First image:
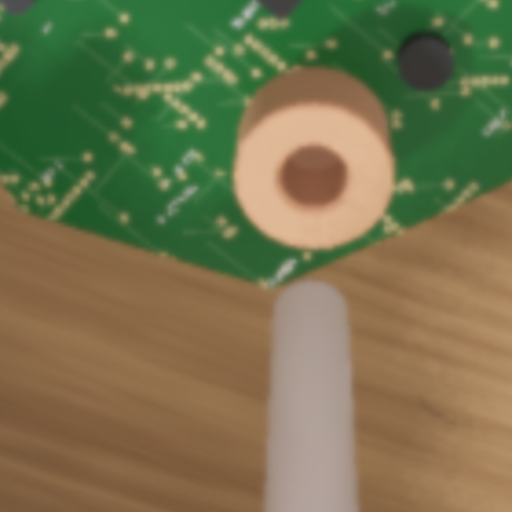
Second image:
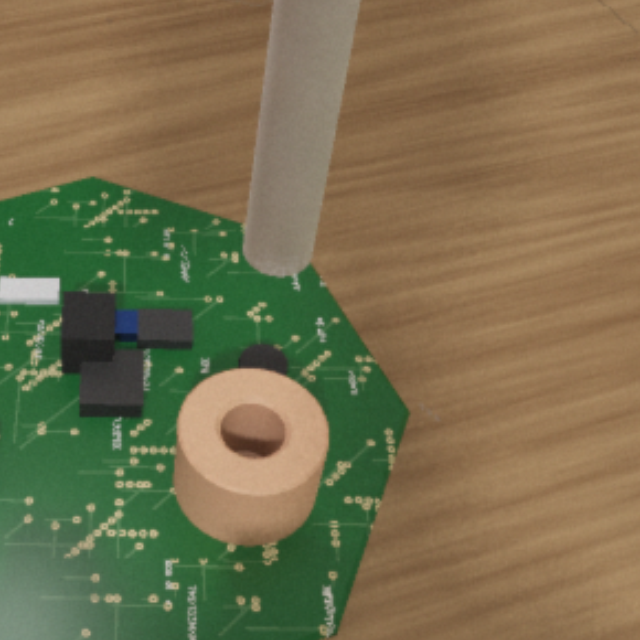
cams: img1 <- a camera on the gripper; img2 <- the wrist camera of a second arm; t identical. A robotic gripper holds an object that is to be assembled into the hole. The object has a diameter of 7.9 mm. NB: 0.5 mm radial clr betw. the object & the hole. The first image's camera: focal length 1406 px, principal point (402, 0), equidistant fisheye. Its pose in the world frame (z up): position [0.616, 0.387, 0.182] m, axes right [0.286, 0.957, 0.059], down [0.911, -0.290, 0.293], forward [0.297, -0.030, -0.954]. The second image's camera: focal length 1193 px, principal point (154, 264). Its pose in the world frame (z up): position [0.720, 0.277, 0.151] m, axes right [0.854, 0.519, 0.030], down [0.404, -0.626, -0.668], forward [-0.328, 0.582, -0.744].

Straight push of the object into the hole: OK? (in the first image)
Yes. It's lined up and straight, so push it straight in.
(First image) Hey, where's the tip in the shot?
(310, 312)
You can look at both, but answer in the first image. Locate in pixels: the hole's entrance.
(314, 178)
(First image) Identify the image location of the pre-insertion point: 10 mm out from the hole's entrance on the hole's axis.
(314, 211)
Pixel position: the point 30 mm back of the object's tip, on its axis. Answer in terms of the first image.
(311, 480)
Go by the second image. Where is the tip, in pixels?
(277, 250)
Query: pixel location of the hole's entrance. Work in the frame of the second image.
(253, 427)
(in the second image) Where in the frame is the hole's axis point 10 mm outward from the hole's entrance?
(260, 383)
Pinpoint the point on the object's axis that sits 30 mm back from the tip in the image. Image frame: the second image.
(311, 36)
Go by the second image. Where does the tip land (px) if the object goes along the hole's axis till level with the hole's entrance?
(249, 427)
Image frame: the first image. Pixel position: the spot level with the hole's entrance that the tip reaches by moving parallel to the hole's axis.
(310, 176)
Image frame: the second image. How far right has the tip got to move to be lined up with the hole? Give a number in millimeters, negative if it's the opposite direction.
0.5
